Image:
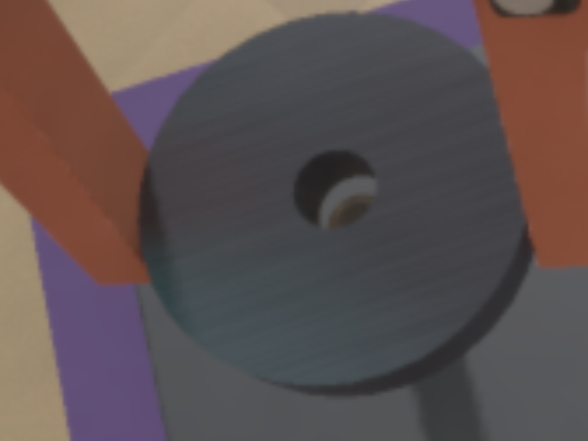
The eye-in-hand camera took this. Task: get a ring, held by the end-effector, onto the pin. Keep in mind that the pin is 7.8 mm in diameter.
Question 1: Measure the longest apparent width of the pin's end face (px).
41

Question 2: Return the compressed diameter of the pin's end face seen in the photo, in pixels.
36

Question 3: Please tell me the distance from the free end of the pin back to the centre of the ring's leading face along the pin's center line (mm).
2.9

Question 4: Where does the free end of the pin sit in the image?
(356, 221)

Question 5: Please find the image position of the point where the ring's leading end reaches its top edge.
(373, 46)

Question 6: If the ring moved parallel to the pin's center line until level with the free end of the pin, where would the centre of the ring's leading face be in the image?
(366, 221)

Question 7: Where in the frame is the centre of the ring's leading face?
(358, 213)

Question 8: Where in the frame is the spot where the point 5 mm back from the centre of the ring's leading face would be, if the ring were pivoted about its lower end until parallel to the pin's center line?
(345, 199)
